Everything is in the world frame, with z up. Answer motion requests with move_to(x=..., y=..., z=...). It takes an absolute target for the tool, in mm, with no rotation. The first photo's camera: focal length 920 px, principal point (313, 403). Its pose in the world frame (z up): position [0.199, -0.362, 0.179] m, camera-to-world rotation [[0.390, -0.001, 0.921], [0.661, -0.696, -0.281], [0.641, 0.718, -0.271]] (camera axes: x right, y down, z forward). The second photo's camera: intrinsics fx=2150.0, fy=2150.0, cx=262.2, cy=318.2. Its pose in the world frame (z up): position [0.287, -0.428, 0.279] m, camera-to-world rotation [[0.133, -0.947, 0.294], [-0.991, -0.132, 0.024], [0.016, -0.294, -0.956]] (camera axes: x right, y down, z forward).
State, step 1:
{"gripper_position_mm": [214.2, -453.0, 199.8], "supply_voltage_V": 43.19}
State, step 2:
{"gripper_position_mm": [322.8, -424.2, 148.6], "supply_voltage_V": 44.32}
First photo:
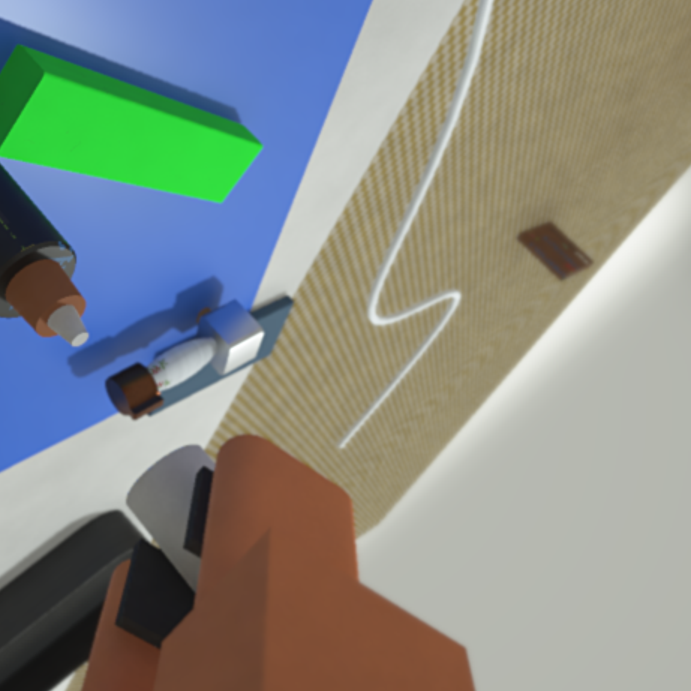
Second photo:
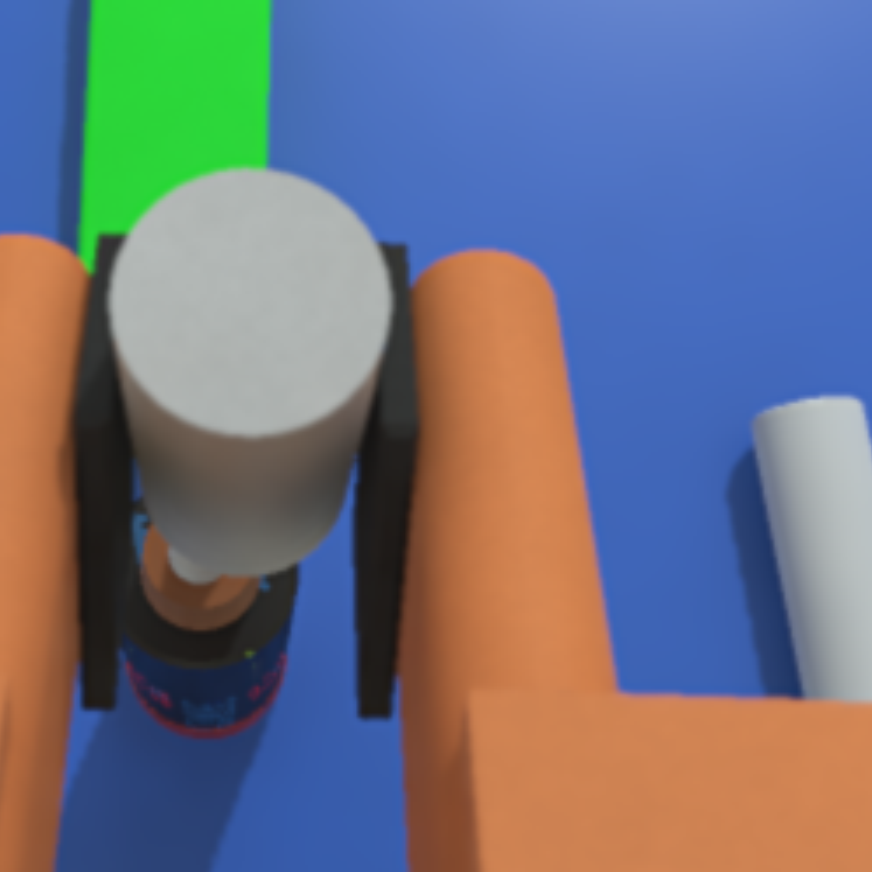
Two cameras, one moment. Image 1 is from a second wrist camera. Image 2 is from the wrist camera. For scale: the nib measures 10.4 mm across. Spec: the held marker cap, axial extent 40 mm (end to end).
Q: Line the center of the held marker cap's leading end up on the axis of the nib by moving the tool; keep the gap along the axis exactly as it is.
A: move_to(x=323.0, y=-420.7, z=148.6)
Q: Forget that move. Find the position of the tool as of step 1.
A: [214.2, -453.0, 199.8]
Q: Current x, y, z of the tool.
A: [322.8, -424.2, 148.6]
